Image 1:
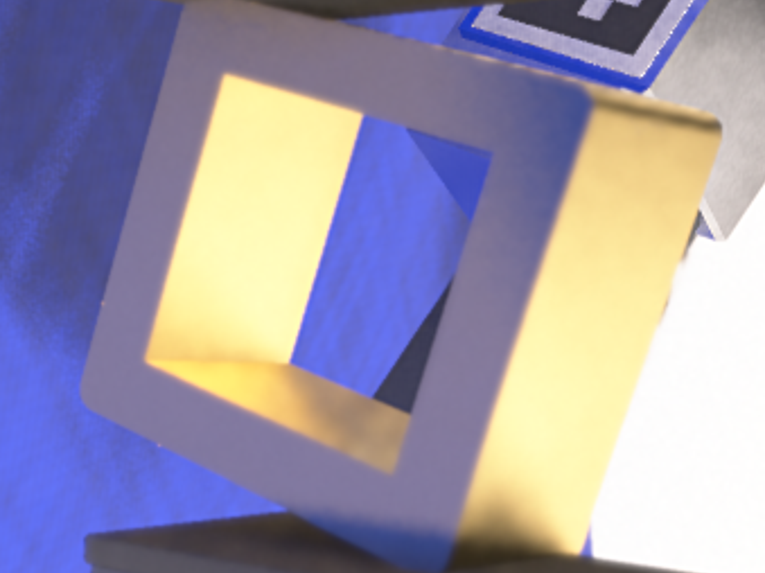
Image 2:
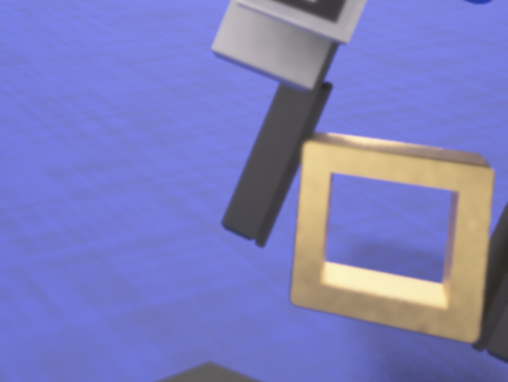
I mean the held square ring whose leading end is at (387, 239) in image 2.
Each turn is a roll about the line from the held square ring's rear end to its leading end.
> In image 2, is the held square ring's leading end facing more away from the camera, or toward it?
Toward

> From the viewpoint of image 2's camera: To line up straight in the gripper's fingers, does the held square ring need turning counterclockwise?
No

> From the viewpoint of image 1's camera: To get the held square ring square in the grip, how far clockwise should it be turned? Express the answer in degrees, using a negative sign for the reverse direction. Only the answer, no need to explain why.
-16

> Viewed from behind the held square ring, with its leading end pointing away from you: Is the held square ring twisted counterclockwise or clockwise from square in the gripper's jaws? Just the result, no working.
Clockwise
